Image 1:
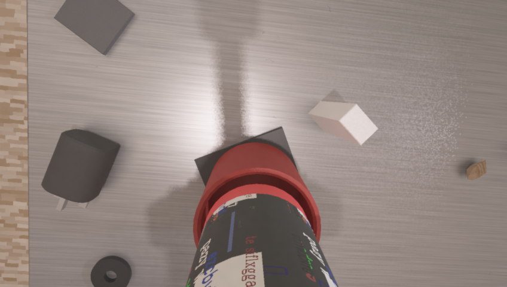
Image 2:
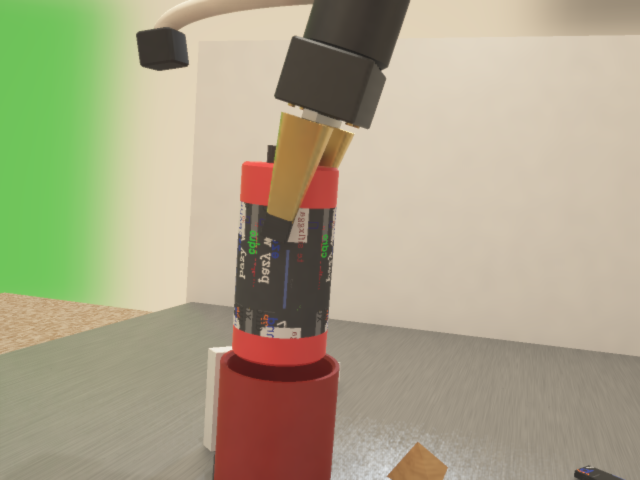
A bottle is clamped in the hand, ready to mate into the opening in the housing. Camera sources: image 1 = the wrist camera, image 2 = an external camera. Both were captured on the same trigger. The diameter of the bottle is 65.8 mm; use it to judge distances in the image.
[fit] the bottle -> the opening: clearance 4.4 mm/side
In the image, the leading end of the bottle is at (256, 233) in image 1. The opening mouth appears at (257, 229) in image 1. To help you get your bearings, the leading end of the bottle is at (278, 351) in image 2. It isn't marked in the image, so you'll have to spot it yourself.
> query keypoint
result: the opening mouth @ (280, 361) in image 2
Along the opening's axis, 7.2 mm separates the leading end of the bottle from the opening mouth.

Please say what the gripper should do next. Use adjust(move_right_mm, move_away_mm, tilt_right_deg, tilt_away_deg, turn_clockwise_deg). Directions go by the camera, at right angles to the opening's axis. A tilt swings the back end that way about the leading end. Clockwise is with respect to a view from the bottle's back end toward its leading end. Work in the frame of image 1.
adjust(0.6, 1.3, 0, 0, 0)
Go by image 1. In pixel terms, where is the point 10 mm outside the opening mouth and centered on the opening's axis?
(257, 237)
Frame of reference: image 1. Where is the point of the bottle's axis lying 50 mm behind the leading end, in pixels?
(259, 280)
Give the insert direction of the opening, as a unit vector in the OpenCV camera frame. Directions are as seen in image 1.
[-0.02, -0.18, 0.98]
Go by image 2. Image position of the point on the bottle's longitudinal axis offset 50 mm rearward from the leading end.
(283, 282)
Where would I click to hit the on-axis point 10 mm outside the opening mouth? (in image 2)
(281, 348)
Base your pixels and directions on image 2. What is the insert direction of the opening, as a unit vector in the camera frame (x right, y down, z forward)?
[-0.07, 0.99, 0.14]
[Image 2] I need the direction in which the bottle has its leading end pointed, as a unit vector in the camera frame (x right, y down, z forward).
[-0.07, 0.99, 0.13]
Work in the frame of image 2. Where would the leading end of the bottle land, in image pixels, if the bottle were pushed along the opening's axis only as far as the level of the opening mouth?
(278, 361)
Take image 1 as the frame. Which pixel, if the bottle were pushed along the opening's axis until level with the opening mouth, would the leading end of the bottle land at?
(256, 228)
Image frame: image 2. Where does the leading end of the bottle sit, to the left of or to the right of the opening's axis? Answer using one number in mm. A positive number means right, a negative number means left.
-1
